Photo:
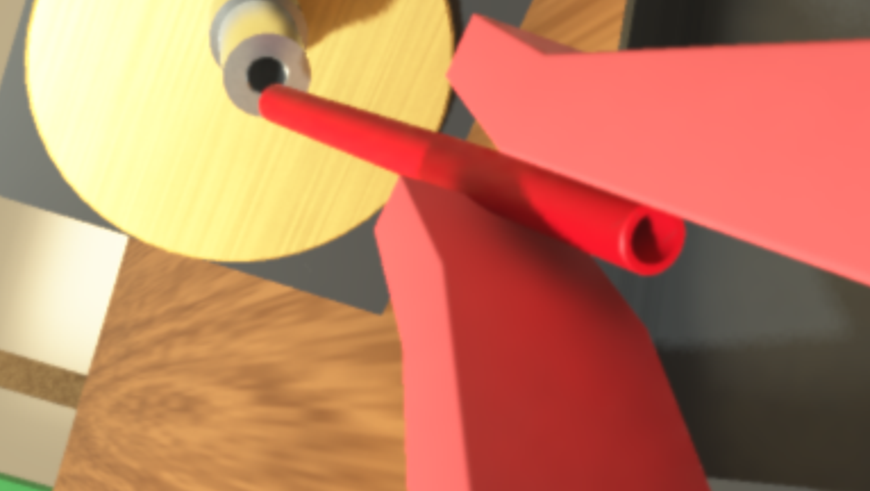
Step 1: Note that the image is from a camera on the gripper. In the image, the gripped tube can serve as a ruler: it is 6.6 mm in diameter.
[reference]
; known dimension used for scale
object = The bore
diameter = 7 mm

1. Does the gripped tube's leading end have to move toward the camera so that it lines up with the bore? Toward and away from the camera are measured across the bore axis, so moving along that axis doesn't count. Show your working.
Leading end at (277, 103), bore at (266, 76)
Gap along the axis ≈ 13.1 mm
Pushed straight in, it lands at (271, 79)
Its miss has a component of 4.4 px away from the camera
Scale that way ≈ 5.28 px/mm
Offset = 4.4 / 5.28 = 0.8 mm
So: yes
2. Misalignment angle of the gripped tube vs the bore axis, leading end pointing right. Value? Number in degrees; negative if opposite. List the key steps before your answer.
Leading end at (277, 103)
50 mm back along its center line: (420, 154)
If it were straight, that would be at (308, 237)
The difference has a component of 127.2 px right
At about 8.15 px/mm, that's 127.2 / 8.15 = 15.6 mm
Its tail end leans asin(15.6 / 50) = 18° that way, so its leading end points left
So: -18
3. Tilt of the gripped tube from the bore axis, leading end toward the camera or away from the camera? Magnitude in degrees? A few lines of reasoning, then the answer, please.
Leading end at (277, 103)
50 mm back along its center line: (420, 154)
If it were straight, that would be at (308, 237)
The difference has a component of 46.7 px toward the camera
At about 7.29 px/mm, that's 46.7 / 7.29 = 6.4 mm
Its tail end leans asin(6.4 / 50) = 7° that way, so its leading end points away from the camera
So: 7° away
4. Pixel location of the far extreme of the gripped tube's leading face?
(282, 122)
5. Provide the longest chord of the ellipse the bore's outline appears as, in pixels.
39
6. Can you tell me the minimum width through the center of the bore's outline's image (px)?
37
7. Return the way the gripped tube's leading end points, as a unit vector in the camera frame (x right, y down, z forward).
[-0.27, -0.16, 0.95]
